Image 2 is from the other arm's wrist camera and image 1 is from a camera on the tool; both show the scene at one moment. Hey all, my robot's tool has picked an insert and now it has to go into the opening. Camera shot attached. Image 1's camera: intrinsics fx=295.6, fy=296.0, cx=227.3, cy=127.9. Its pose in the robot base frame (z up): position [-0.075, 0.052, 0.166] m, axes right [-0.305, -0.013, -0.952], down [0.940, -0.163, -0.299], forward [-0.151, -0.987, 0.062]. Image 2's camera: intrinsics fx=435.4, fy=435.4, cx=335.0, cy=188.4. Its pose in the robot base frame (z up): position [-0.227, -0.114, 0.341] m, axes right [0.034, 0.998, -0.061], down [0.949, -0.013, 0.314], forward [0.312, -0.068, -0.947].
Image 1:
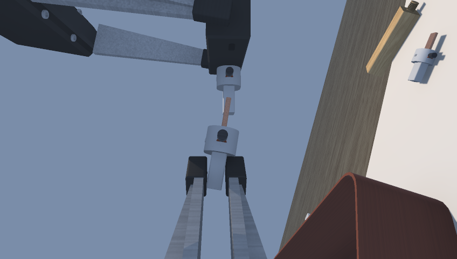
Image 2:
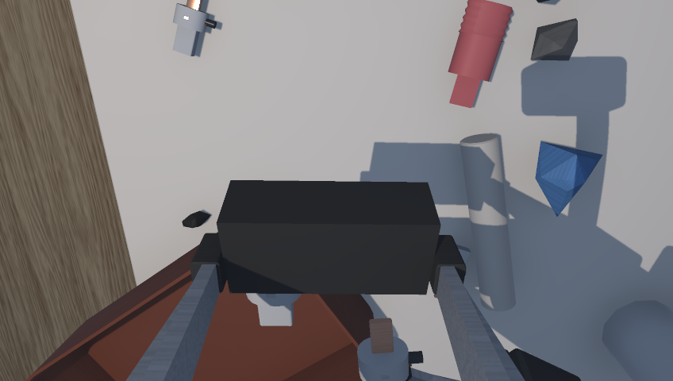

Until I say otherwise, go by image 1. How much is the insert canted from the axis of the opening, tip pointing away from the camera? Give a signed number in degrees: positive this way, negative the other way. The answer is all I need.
7
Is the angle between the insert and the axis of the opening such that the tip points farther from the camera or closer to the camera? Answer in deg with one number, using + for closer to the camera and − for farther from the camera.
-7
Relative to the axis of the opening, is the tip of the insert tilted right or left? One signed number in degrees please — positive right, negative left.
9
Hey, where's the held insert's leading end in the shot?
(228, 99)
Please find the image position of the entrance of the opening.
(231, 47)
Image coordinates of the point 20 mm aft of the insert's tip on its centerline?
(222, 134)
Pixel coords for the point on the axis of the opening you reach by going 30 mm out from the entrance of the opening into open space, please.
(231, 99)
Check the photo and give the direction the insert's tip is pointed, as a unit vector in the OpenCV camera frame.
[0.16, -0.96, 0.21]
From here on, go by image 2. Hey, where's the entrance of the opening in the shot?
(386, 267)
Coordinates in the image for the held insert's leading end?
(380, 320)
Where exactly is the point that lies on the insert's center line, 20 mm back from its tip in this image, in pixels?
(382, 354)
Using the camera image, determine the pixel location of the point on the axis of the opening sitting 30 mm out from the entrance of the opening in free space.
(380, 316)
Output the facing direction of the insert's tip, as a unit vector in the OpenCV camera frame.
[-0.10, -0.89, -0.45]
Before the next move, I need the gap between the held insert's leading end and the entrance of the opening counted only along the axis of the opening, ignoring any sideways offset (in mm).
30.3
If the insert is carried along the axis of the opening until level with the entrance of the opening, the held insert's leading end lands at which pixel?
(386, 271)
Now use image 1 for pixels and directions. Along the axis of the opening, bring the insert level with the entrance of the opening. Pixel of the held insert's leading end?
(228, 47)
